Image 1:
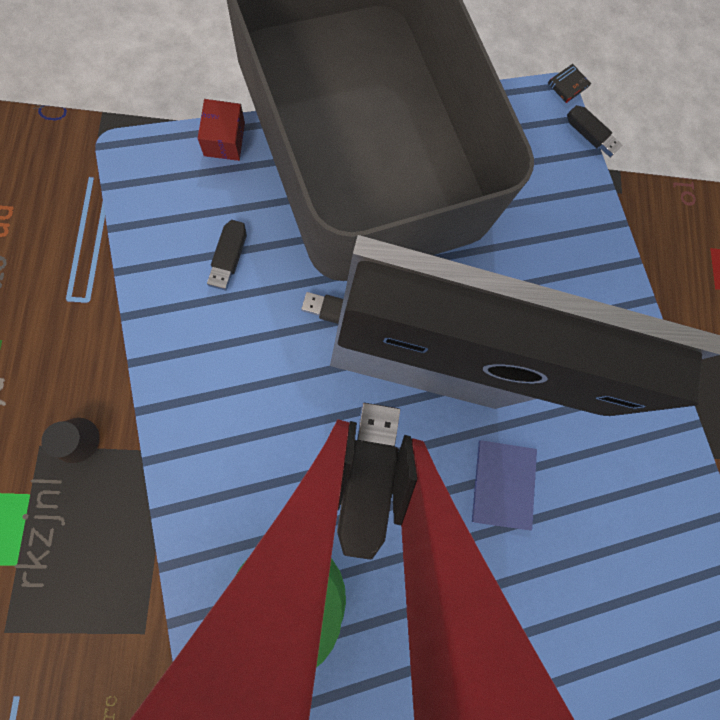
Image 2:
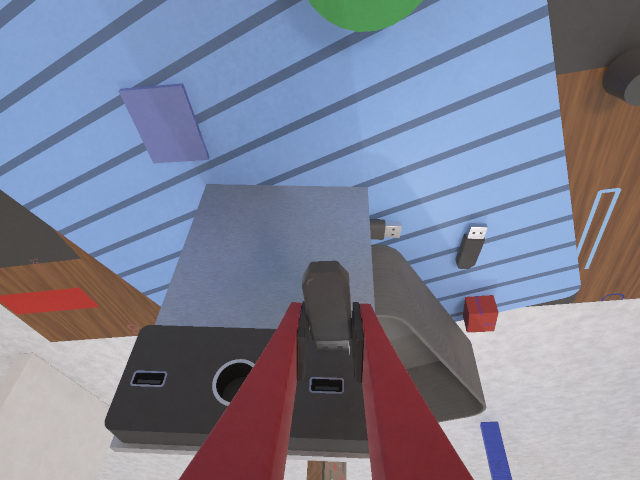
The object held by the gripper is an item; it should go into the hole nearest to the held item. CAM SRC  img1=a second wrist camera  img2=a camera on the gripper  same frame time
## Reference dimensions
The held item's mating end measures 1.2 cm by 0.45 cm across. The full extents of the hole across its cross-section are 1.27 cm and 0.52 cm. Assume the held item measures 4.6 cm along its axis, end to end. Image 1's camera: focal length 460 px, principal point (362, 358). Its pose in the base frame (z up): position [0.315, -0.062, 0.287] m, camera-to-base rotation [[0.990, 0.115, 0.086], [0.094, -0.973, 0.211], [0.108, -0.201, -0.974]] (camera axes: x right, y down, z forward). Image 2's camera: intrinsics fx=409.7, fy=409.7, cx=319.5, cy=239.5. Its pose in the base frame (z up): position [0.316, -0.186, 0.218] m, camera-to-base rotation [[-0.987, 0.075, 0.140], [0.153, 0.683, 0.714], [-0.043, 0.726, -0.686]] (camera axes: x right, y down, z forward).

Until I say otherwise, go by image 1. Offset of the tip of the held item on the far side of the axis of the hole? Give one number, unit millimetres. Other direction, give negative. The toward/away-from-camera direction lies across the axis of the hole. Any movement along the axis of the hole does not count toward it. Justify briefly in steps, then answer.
Image 1: tip at (381, 405), hole at (405, 345)
Image 2: tip at (334, 350), hole at (326, 385)
Let g be the gap along the axis, d the offset away from image 1's camera, and s the offset to the right in image 1
s ≈ -3.2 mm
In image 1 it looks 20.6 mm out along the axis: 0.96 g + 0.27 d = 20.6
In image 2 it looks 12.4 mm out along the axis: 0.4 g + 0.91 d - 0.1 s = 12.4
Solving: g = 20.2 mm, d = 4.4 mm
Answer: 4.4
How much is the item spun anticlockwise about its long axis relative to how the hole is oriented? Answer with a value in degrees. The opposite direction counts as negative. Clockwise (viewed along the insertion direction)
1
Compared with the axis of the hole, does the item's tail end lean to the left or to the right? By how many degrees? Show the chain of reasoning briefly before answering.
Tip at (381, 405)
30 mm back along its center line: (366, 501)
If it were straight, that would be at (359, 500)
The difference has a component of 7.1 px to the right
At about 3.25 px/mm, that's 7.1 / 3.25 = 2.2 mm
Its tail end leans asin(2.2 / 30) = 4° that way, so its tip points to the left
Answer: 4° right
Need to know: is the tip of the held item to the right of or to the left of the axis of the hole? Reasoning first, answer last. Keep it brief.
Tip at (381, 405), hole at (405, 345)
Gap along the axis ≈ 20.2 mm
Pushed straight in, it lands at (395, 346)
Its miss has a component of 9.7 px to the left
Scale that way ≈ 3.08 px/mm
Offset = 9.7 / 3.08 = 3.1 mm
Answer: Left
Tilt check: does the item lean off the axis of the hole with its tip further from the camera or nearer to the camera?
Nearer
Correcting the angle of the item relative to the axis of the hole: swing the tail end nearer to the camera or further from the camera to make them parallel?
Nearer
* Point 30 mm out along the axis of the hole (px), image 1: (384, 437)
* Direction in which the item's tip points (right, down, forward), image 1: [0.16, -0.98, 0.15]
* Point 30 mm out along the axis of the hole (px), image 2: (326, 348)
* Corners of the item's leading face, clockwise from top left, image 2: (318, 345), (349, 345), (349, 355), (318, 356)
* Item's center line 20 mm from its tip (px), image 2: (330, 318)
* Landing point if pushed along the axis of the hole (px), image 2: (333, 374)
